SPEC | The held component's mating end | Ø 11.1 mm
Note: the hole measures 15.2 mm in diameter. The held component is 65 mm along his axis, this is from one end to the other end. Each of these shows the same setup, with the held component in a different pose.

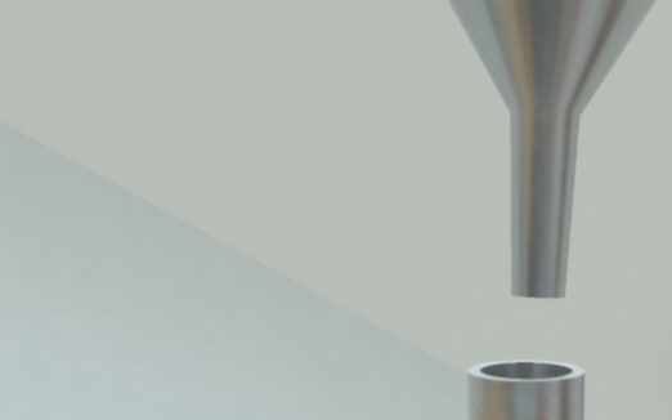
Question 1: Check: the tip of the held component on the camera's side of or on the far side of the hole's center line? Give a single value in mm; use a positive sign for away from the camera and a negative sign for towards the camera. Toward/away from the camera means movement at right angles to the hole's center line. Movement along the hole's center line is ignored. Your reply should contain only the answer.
3.2

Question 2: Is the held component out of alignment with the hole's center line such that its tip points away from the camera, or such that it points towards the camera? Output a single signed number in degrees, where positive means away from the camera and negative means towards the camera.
-1

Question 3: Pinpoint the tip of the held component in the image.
(538, 295)

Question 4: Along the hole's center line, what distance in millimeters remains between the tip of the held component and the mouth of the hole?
11.8 mm

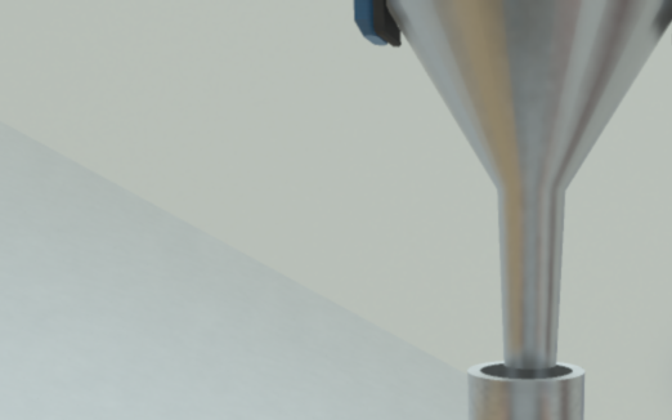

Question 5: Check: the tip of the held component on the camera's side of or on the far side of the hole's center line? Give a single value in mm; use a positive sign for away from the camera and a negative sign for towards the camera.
4.6

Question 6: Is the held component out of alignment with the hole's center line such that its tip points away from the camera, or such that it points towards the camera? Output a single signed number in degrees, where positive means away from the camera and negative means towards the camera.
0

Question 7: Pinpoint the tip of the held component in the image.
(530, 364)

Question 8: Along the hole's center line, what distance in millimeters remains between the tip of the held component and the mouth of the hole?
0.2 mm

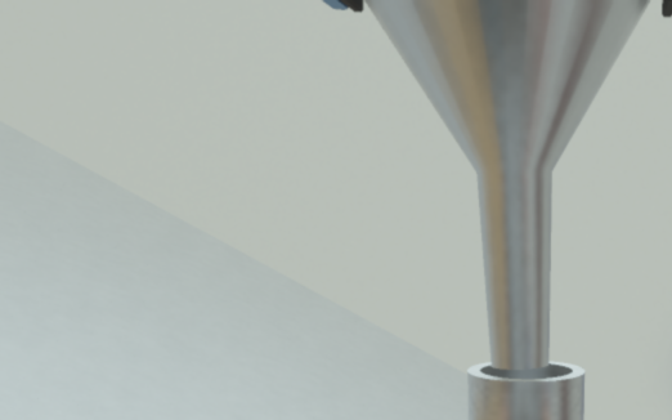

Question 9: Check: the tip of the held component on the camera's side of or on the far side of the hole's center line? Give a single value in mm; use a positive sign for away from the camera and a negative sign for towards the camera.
-8.1

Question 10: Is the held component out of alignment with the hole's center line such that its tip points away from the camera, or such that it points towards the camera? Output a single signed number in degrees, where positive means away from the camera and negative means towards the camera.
-1

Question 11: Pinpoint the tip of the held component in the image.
(520, 364)

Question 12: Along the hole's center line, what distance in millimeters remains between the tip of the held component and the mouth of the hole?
2.3 mm

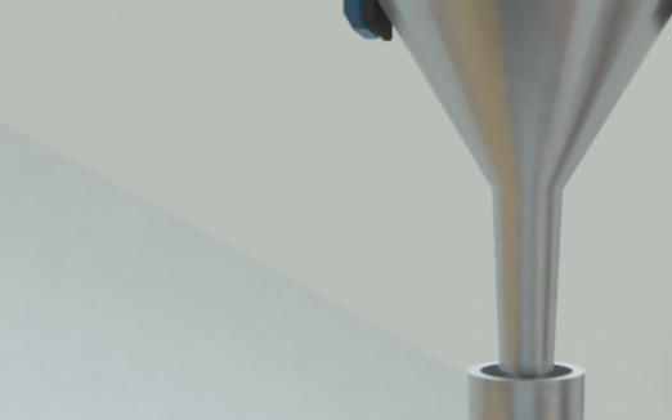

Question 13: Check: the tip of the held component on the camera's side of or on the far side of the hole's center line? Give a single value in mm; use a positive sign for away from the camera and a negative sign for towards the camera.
0.0

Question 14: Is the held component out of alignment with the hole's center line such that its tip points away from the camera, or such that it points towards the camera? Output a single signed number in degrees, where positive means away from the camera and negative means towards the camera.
0

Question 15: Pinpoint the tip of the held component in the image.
(526, 369)

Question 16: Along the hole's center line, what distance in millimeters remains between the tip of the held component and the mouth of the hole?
0.2 mm

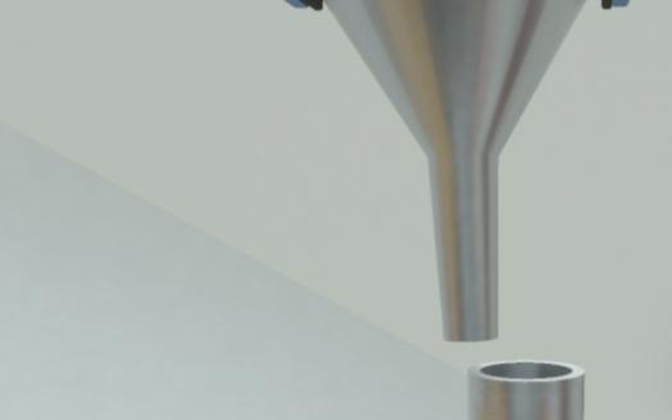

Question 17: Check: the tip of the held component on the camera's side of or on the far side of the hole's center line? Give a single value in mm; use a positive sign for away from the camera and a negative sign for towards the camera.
1.8

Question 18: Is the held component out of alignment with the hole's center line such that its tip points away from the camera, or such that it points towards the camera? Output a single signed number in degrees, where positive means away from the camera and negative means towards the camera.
-1

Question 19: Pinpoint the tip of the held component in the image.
(470, 338)

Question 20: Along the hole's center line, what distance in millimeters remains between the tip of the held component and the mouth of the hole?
4.9 mm
